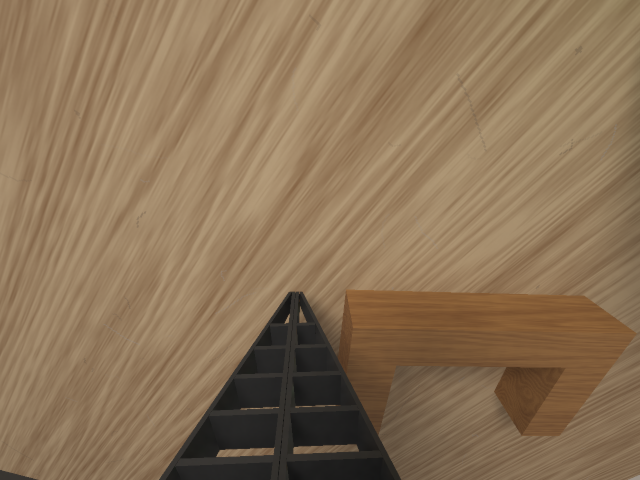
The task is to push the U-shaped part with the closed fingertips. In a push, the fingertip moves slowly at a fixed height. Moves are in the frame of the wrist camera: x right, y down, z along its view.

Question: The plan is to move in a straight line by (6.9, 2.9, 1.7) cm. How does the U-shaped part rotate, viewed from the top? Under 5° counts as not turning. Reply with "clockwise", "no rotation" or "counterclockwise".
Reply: no rotation
